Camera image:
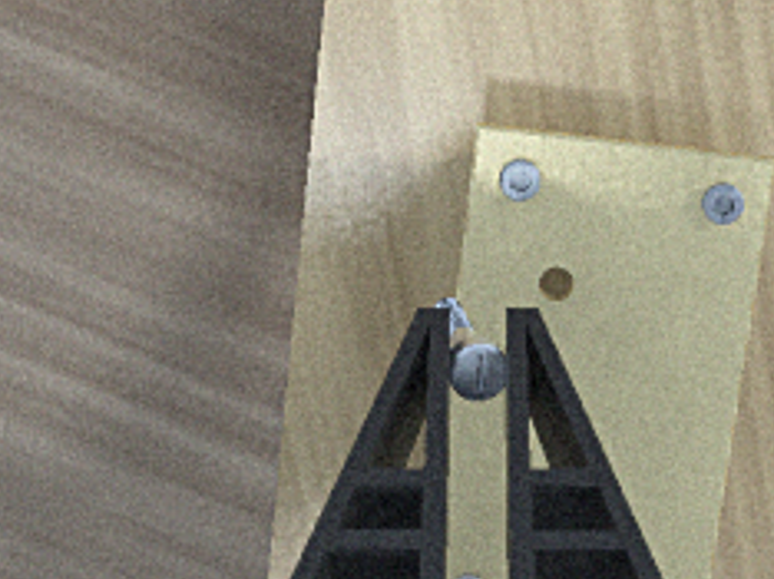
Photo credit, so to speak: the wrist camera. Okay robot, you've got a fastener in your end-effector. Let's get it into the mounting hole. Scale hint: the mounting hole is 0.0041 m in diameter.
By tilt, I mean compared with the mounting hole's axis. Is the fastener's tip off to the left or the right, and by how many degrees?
The left, 9.5°
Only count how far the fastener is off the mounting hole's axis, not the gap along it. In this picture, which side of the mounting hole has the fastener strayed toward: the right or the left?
It has strayed toward the left.
